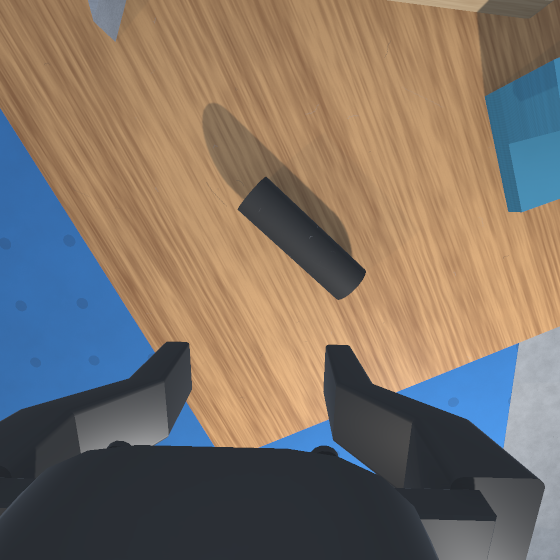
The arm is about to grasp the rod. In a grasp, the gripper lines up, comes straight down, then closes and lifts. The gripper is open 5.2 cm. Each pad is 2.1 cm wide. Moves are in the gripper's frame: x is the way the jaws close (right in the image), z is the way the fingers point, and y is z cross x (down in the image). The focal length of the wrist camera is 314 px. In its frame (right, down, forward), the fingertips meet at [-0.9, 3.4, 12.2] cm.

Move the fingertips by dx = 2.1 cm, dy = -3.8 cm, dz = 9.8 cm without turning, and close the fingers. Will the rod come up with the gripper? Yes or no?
No

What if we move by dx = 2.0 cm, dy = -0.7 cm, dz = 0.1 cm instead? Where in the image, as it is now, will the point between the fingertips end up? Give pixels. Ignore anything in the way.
[310, 352]

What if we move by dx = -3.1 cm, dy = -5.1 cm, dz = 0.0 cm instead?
[168, 235]

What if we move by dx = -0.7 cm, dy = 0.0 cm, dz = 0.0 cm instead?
[239, 368]

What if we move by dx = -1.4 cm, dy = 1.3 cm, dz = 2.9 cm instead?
[234, 360]

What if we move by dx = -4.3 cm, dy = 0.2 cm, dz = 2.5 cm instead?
[170, 343]

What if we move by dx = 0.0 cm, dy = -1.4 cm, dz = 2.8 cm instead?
[262, 309]

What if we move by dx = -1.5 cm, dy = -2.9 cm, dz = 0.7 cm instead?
[220, 291]

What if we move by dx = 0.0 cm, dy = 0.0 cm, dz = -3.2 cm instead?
[247, 426]
